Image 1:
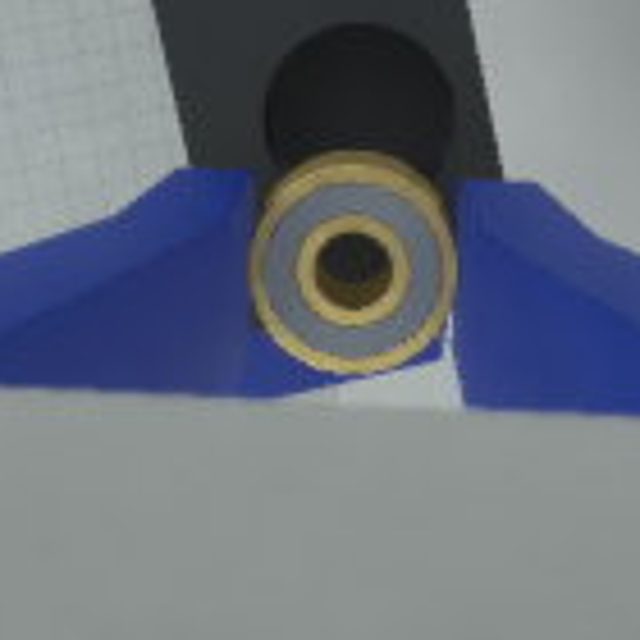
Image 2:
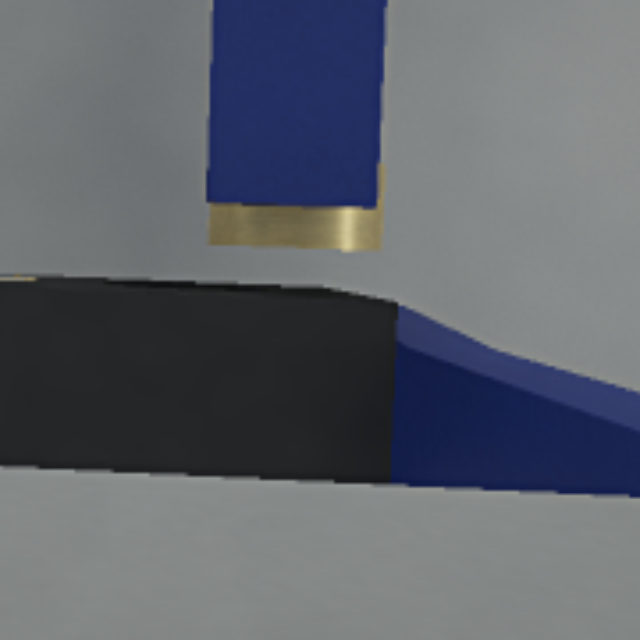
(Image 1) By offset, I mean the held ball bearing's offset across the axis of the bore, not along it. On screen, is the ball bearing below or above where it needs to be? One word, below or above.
below

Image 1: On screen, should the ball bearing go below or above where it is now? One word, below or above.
above
